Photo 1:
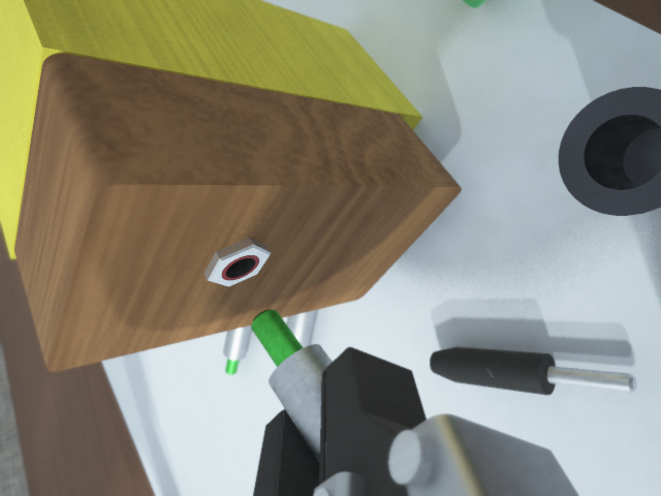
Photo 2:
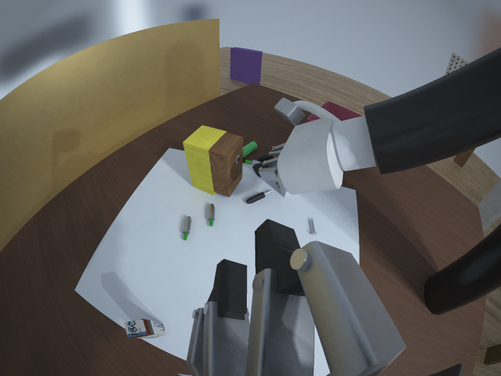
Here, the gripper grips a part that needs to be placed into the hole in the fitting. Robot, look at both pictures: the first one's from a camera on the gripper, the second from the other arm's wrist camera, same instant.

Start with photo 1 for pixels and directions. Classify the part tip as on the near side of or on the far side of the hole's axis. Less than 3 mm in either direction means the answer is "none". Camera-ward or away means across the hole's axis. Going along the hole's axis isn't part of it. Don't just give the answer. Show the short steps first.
Photo 1: tip at (262, 316), hole at (240, 267)
Photo 2: tip at (245, 161), hole at (238, 159)
Let g be the gap along the axis, d the offset away from photo 1's camera, and s the offset to the right in photo 1
s ≈ -0.6 mm
In photo 1 it looks 9.6 mm out along the axis: 0.88 g + 0.47 d = 9.6
In photo 2 it looks -0.5 mm across the axis (down is positive): 0.99 d + 0.15 s = -0.5
Solving: g = 11.1 mm, d = -0.4 mm
Final answer: none

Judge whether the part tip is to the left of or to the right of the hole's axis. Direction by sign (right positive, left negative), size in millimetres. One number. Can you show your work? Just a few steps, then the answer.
Tip at (262, 316), hole at (240, 267)
Gap along the axis ≈ 11.1 mm
Pushed straight in, it lands at (237, 268)
Its miss has a component of 3.5 px left
Scale that way ≈ 5.37 px/mm
Offset = 3.5 / 5.37 = 0.7 mm
Final answer: -0.7

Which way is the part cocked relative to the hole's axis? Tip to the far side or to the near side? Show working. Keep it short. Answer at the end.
If it were straight, the part would be seen about 69° from end-on
It's seen about 64° from end-on
Its rear end leans 69 - 64 = 5° to the near side, so its tip points to the far side
Final answer: Far side

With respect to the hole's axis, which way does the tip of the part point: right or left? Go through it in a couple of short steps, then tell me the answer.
Tip at (262, 316)
10 mm back along its center line: (292, 360)
If it were straight, that would be at (287, 365)
The difference has a component of 6.7 px right
At about 5.98 px/mm, that's 6.7 / 5.98 = 1.1 mm
Its rear end leans asin(1.1 / 10) = 6° that way, so its tip points left
Final answer: Left
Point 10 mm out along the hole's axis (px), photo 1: (263, 311)
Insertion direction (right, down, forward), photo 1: [-0.49, -0.77, 0.41]
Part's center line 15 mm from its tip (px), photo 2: (255, 163)
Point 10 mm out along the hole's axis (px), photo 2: (244, 161)
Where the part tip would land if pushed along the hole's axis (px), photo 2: (238, 159)

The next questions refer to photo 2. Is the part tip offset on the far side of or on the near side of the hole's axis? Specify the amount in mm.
Near side, 0.6 mm
